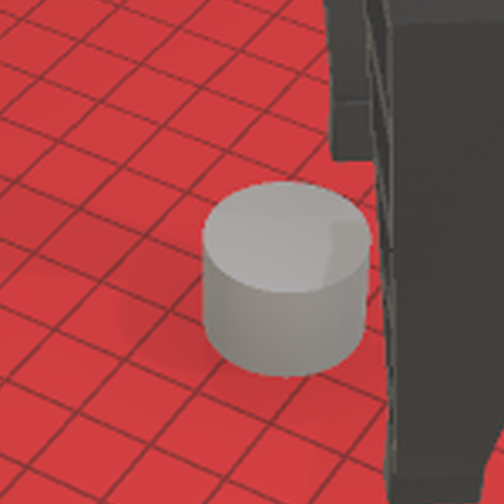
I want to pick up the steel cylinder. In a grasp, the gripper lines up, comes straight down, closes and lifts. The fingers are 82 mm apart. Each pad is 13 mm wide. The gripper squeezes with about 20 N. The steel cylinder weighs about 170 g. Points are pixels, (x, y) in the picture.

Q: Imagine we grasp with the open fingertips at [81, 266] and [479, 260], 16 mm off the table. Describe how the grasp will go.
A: It's held firmly, and lifts cleanly.
